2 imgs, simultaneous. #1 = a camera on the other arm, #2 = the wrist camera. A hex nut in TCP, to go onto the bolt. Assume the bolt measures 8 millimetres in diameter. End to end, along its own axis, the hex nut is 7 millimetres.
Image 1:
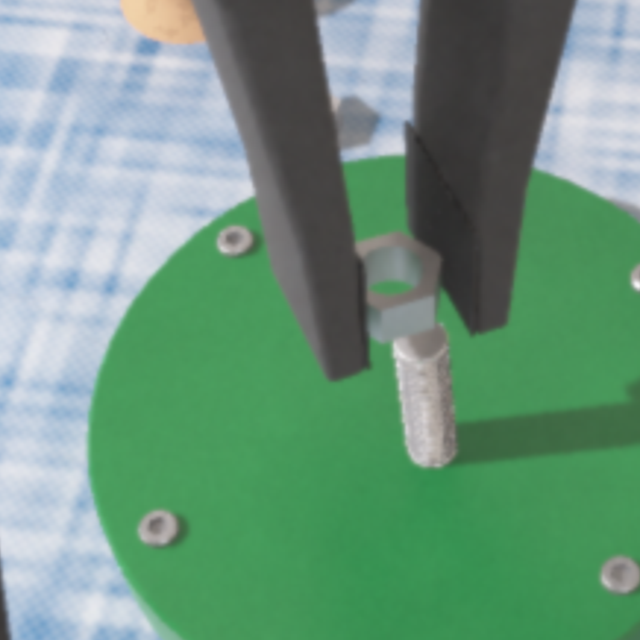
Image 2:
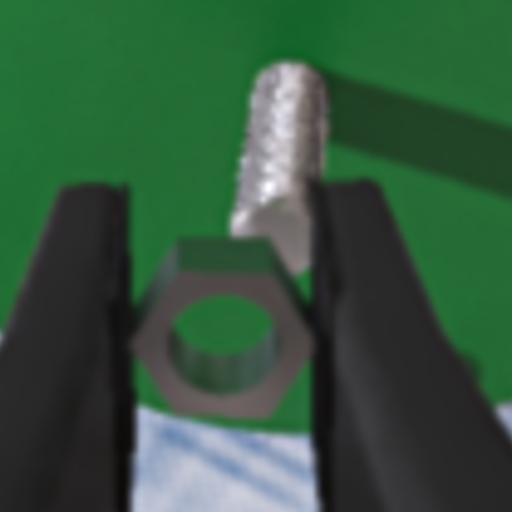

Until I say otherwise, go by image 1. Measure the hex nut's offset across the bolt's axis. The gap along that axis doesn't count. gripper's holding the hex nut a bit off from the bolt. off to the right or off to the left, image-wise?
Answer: to the left
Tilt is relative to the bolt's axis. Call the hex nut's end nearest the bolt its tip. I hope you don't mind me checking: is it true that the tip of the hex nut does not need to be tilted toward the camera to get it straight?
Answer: Yes
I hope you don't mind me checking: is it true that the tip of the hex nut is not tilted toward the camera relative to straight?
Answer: No
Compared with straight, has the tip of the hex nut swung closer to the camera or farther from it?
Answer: closer
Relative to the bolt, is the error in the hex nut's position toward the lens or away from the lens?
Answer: Toward the lens
